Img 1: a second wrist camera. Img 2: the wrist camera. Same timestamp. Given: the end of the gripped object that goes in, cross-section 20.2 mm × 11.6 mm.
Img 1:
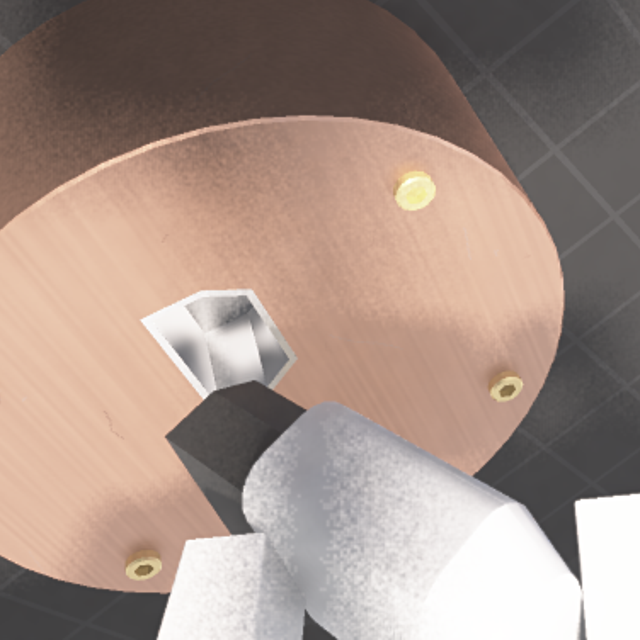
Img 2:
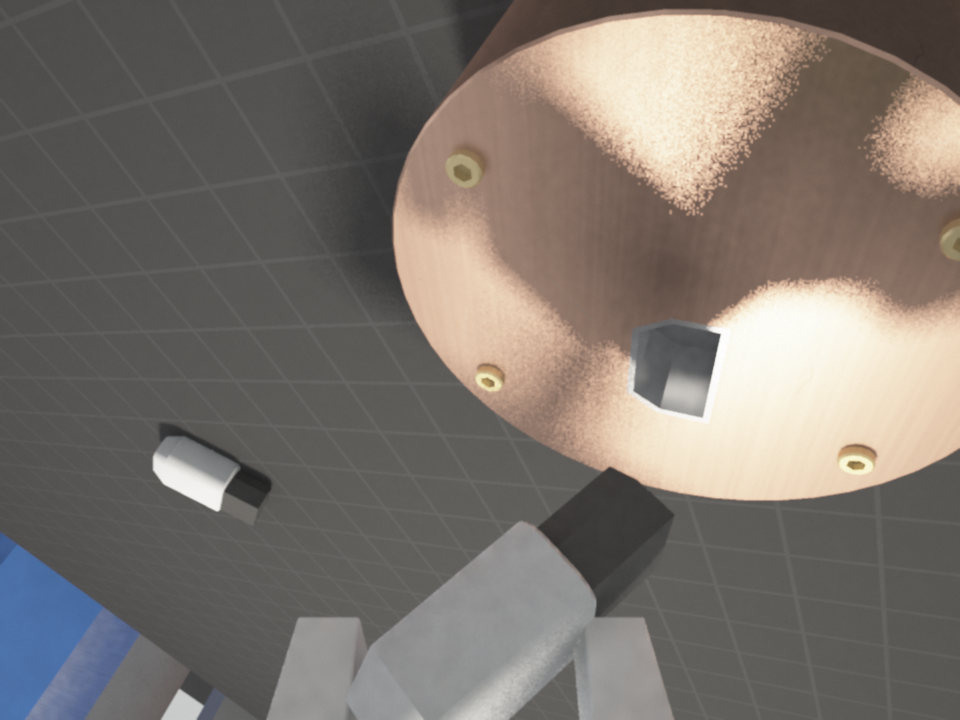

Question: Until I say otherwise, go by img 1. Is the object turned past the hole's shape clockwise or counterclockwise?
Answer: clockwise

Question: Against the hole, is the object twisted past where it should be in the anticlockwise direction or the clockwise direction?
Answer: clockwise

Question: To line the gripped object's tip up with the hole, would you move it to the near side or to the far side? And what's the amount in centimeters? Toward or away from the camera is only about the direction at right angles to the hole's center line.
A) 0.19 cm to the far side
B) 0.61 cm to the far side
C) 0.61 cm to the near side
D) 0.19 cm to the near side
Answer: B

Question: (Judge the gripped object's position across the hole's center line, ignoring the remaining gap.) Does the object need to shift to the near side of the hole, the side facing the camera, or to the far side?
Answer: far

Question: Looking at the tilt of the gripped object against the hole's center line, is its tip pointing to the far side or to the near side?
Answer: far side

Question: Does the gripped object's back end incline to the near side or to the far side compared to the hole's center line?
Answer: near side
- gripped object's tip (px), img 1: [241, 455]
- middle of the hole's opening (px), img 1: [228, 347]
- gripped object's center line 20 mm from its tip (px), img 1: [356, 533]
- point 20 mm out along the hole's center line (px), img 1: [255, 465]
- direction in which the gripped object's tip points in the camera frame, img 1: [-0.71, -0.20, 0.67]
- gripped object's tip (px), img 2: [636, 513]
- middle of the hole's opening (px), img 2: [673, 370]
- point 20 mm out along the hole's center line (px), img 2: [646, 474]
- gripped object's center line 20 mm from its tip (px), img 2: [533, 605]
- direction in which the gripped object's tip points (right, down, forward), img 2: [0.77, -0.56, 0.31]
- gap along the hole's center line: 2.30 cm
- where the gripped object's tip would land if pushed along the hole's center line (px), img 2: [667, 394]
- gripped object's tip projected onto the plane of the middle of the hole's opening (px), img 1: [210, 318]
